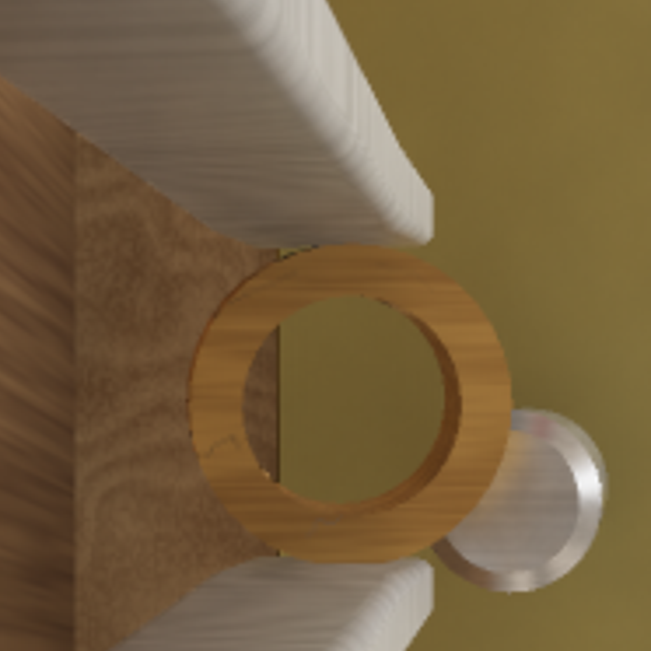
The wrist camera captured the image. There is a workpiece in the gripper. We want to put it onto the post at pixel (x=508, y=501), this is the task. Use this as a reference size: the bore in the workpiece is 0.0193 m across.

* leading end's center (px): x=341, y=399
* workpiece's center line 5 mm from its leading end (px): x=347, y=402
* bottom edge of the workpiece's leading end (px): x=339, y=551
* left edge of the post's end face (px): x=437, y=501
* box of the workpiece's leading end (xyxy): [187, 246, 490, 550]
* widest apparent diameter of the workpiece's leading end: 307 px
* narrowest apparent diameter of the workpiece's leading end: 302 px
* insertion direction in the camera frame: [0.11, 0.00, 0.99]
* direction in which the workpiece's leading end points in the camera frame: [-0.15, -0.07, 0.99]
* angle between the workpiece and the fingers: 18 deg
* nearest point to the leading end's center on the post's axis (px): x=502, y=506
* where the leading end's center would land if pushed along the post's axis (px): x=353, y=399
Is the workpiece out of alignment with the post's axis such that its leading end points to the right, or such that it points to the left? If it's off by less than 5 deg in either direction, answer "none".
left
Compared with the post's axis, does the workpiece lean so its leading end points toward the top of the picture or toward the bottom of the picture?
up
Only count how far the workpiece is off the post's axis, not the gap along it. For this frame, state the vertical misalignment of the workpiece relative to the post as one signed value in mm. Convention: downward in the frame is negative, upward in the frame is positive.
+10 mm
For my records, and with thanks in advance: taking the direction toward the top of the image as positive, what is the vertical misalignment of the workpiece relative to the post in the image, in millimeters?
+10 mm
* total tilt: 16 deg
